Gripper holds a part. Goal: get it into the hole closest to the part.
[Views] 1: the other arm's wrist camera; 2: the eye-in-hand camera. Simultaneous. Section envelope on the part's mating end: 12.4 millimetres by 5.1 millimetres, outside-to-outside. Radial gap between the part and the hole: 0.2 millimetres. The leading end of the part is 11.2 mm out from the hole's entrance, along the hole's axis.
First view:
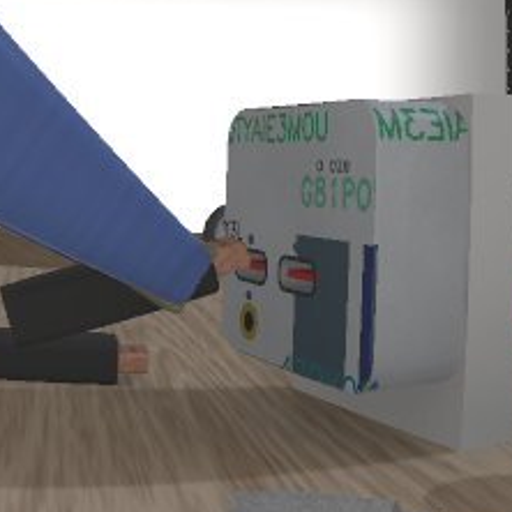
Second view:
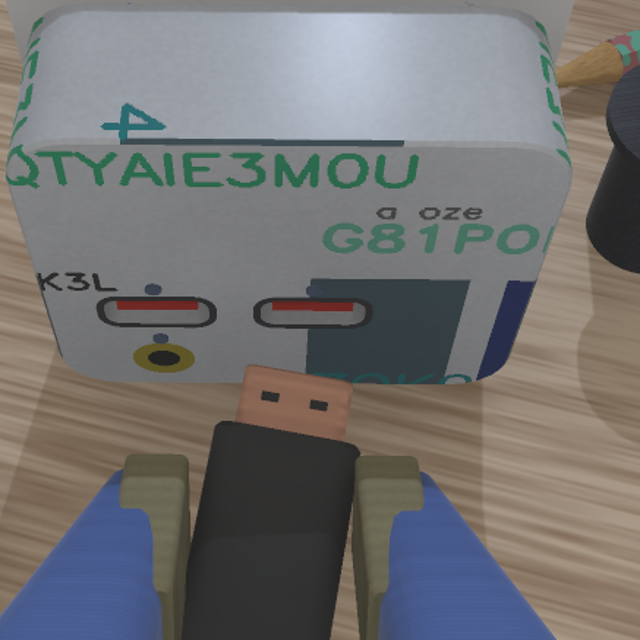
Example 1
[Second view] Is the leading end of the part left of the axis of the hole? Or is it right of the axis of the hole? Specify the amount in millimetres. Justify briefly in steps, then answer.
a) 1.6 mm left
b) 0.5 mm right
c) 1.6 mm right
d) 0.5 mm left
Tip at (299, 375), hole at (312, 313)
Gap along the axis ≈ 11.2 mm
Pushed straight in, it lands at (299, 292)
Its miss has a component of 13.5 px left
Scale that way ≈ 8.3 px/mm
Offset = 13.5 / 8.3 = 1.6 mm
Answer: a
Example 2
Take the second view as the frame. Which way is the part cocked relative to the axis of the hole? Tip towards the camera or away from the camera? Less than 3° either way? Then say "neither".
towards
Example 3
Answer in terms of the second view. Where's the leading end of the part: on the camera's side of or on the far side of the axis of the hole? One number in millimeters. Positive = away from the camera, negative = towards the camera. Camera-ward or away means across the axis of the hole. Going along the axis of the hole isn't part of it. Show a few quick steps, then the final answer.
The second view: tip at (299, 375), hole at (312, 313)
The first view: tip at (239, 250), hole at (296, 275)
Let g be the gap along the axis, d the offset away from the second view's camera, and s the offset to the right in the second view
s ≈ -1.6 mm
In the second view it looks 7.1 mm out along the axis: 0.86 g + 0.51 d = 7.1
In the first view it looks -5.1 mm across the axis (down is positive): 1.0 d + 0.09 s = -5.1
Solving: g = 11.2 mm, d = -5.0 mm
Answer: -5.0
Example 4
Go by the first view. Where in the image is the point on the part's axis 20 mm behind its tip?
(136, 281)
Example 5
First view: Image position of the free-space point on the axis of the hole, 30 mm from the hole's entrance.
(146, 278)
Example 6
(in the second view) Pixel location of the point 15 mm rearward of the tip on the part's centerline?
(275, 508)
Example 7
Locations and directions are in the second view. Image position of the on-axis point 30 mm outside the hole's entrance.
(316, 552)
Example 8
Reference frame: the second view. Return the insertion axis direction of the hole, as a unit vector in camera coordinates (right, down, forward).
[0.01, -0.83, 0.56]
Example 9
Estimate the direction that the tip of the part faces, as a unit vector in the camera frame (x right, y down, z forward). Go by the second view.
[0.18, -0.95, 0.27]
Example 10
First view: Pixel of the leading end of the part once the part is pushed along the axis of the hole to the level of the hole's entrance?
(292, 249)
